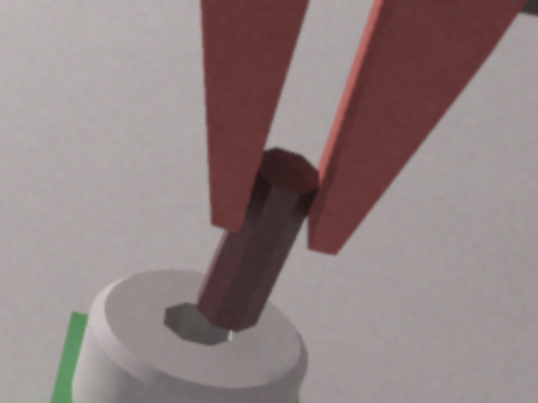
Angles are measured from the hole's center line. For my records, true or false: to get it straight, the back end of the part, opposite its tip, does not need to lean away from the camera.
False
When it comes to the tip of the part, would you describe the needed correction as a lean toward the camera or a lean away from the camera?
Toward
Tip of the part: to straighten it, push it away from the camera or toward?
Toward
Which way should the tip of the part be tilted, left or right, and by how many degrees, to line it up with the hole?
Right, 5 degrees
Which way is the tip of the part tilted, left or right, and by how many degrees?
Left, 5 degrees
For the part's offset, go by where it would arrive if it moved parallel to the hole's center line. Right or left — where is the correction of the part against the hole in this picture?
Left
